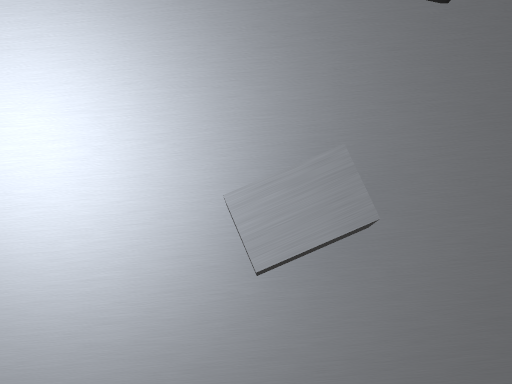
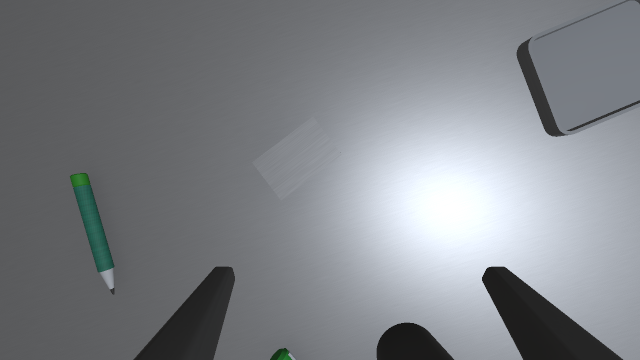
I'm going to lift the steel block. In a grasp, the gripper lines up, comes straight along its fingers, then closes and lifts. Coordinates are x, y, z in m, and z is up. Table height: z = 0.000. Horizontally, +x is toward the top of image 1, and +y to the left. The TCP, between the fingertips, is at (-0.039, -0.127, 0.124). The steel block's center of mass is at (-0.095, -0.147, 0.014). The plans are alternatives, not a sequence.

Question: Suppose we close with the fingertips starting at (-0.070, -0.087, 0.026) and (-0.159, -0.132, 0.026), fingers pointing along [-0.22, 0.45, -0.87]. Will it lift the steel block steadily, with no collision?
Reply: No.

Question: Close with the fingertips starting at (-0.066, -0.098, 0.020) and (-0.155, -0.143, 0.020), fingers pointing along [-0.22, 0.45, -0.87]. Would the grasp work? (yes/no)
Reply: yes

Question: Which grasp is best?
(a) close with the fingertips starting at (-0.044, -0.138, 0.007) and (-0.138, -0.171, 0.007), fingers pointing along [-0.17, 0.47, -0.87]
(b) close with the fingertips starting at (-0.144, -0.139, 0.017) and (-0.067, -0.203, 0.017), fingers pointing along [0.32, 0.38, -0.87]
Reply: (a)

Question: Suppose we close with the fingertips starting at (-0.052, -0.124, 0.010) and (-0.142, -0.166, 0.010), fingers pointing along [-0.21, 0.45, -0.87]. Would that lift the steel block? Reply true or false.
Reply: true

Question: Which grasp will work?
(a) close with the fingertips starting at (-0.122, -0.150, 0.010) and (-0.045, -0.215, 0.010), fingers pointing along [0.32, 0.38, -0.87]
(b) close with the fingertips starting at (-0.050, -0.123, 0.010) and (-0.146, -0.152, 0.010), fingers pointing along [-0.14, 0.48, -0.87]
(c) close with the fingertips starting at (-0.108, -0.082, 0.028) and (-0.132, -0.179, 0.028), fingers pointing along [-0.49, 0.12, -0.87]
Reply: (b)

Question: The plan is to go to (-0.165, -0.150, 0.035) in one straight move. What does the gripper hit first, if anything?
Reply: Nothing
